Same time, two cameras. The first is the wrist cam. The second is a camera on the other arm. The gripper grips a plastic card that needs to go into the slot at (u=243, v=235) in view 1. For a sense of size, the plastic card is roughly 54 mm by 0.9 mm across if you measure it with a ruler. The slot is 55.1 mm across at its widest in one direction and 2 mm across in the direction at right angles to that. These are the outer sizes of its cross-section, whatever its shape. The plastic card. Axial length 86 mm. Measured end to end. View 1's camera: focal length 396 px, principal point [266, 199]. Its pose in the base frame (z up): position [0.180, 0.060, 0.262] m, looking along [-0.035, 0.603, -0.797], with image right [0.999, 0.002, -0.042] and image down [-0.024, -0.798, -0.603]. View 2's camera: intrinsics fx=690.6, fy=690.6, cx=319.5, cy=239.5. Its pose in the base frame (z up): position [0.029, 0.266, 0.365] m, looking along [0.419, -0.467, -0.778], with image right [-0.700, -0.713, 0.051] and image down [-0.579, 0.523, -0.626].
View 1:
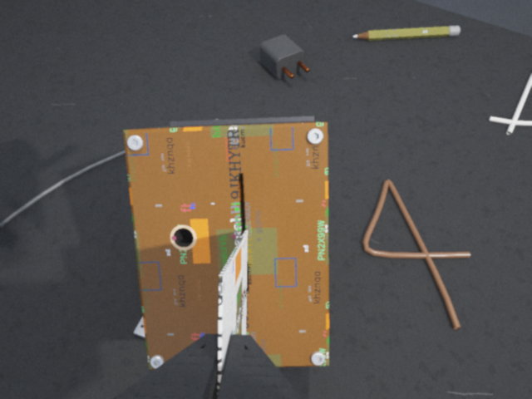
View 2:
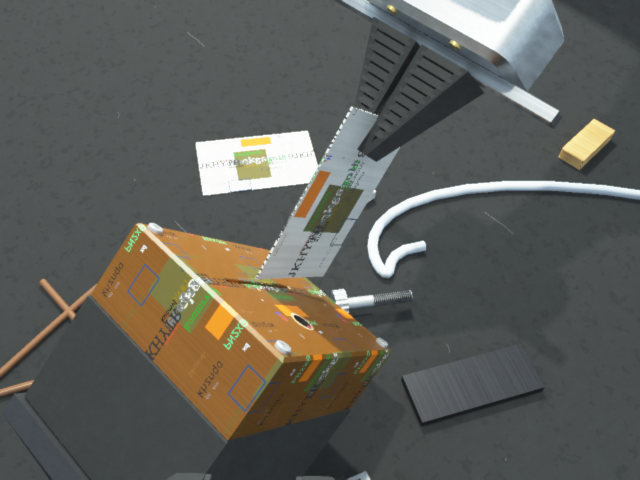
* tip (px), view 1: [245, 291]
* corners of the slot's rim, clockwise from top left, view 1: [238, 175], [242, 174], [248, 293], [244, 293]
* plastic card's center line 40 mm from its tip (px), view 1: [237, 323]
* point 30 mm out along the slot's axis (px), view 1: [237, 259]
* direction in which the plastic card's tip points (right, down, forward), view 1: [0.02, -0.04, 1.00]
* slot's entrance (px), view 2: [260, 284]
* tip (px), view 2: [291, 277]
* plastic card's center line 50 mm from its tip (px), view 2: [343, 187]
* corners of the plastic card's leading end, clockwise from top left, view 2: [256, 278], [320, 275], [321, 276], [258, 279]
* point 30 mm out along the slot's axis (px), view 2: [297, 228]
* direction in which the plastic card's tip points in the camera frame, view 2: [-0.48, 0.83, 0.30]
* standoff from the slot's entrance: 5 mm
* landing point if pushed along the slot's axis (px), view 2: [285, 286]
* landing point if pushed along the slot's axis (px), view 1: [246, 286]
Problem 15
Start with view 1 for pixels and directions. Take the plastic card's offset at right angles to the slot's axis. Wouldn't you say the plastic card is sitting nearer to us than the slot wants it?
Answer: No
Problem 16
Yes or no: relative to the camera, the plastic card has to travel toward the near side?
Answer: Yes
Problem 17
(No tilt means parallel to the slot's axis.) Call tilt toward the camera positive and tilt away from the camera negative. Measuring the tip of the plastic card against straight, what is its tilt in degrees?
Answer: -9°
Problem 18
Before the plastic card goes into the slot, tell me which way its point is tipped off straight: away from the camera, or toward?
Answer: Away
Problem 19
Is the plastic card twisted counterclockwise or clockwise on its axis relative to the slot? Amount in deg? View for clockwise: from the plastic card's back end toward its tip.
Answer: clockwise, 3°
